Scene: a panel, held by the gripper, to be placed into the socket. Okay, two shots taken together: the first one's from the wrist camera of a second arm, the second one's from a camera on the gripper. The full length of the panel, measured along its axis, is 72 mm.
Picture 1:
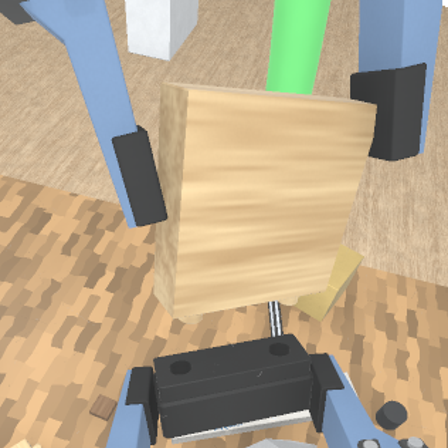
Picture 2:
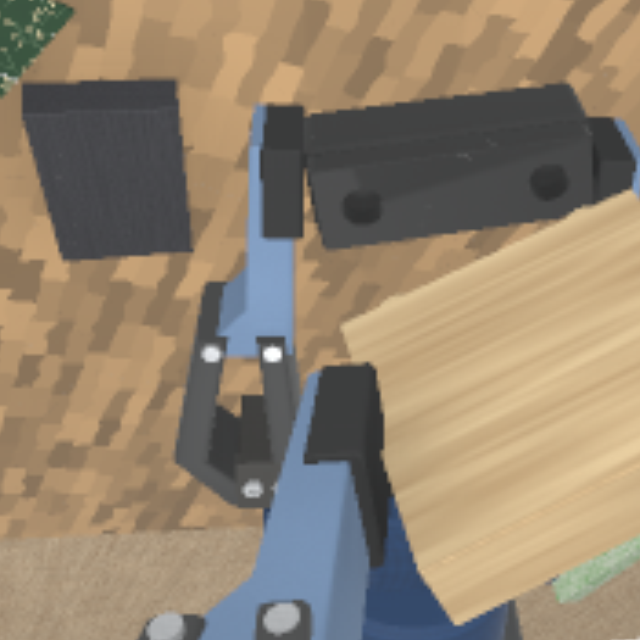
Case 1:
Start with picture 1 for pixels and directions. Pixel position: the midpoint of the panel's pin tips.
(240, 309)
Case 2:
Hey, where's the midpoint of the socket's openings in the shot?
(230, 358)
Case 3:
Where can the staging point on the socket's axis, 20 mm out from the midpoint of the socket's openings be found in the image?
(229, 318)
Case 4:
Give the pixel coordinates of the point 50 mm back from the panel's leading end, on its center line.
(265, 174)
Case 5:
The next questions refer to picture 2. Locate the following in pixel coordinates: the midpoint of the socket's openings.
(457, 194)
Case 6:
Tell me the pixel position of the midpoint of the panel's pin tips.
(489, 265)
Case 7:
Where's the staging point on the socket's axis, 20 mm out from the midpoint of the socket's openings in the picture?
(467, 239)
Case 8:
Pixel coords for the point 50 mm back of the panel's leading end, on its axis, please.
(572, 421)
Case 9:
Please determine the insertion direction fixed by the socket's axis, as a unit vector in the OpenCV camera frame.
[-0.17, -0.55, 0.82]
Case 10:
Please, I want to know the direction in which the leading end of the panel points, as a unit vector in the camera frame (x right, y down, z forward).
[-0.33, -0.57, 0.76]
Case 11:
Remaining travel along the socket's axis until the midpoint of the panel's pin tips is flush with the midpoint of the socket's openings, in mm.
25.7 mm
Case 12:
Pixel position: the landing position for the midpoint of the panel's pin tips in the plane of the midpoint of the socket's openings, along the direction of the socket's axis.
(474, 206)
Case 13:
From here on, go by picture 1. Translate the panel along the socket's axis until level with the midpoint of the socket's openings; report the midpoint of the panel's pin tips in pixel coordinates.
(241, 361)
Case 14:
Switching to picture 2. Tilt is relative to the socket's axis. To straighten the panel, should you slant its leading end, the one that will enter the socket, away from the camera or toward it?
away
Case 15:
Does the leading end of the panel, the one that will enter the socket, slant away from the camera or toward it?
toward
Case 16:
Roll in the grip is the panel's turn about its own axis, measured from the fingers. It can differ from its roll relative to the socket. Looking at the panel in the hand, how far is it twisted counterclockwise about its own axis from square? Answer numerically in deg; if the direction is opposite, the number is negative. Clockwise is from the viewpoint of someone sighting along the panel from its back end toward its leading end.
14
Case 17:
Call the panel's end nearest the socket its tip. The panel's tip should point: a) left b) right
b
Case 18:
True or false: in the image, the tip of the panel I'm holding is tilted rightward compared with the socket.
False
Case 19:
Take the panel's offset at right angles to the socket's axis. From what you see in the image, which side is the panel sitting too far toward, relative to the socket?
The right
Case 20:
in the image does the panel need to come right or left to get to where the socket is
left
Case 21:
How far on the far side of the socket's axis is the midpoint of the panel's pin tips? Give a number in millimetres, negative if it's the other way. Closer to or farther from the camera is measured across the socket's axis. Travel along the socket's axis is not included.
4.3
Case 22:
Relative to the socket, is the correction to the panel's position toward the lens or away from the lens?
Toward the lens
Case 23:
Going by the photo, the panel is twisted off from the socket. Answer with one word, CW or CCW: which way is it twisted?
CCW
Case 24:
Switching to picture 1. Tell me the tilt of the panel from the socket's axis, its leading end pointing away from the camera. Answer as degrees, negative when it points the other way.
1
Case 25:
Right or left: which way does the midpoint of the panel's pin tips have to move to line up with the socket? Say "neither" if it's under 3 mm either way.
left
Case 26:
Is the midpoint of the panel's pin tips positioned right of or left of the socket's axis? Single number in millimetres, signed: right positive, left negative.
4.7
